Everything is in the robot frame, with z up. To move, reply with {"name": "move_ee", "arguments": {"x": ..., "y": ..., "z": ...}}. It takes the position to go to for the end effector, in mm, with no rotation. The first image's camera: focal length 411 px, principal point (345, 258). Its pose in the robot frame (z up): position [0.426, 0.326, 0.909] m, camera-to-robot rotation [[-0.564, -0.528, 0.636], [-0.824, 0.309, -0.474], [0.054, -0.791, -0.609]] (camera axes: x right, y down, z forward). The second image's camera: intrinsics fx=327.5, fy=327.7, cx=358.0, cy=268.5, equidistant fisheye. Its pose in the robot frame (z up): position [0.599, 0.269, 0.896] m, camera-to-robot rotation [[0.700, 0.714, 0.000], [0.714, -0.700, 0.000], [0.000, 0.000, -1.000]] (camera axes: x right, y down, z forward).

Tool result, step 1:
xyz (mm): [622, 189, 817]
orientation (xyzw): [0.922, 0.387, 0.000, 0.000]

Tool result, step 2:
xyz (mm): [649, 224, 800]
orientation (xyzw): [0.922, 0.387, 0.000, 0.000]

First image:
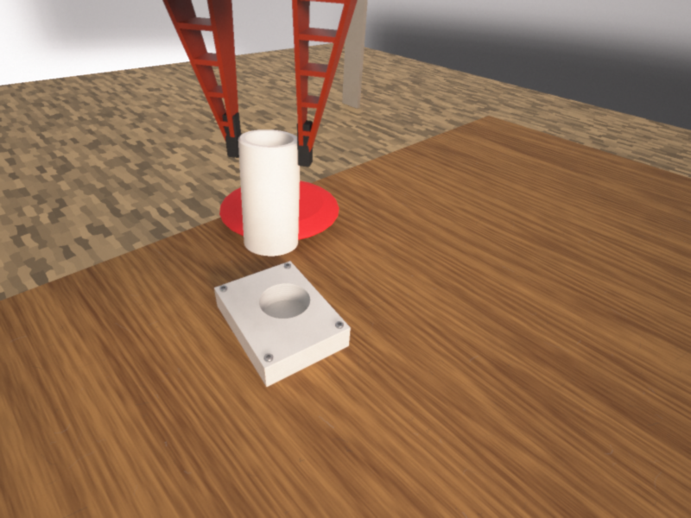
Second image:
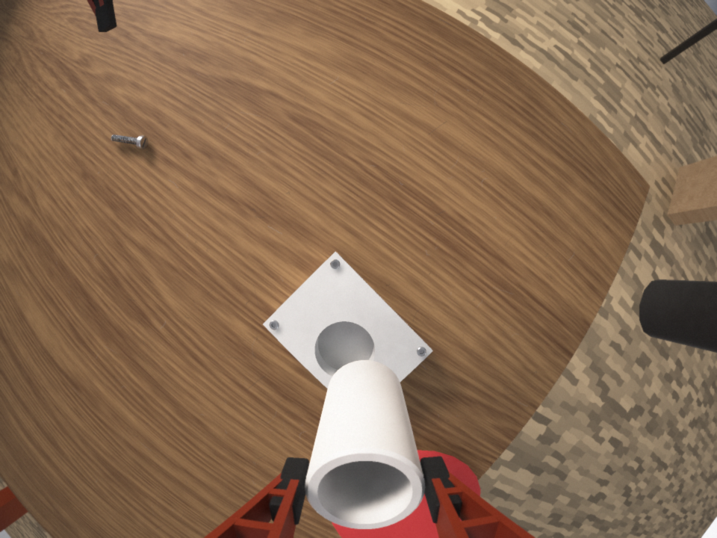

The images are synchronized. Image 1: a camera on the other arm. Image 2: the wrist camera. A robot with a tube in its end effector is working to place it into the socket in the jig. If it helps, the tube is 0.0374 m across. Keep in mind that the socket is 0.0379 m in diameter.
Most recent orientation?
[0.922, 0.387, 0.000, 0.000]
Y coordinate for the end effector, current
224 mm
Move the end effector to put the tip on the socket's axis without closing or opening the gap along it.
{"name": "move_ee", "arguments": {"x": 632, "y": 224, "z": 800}}
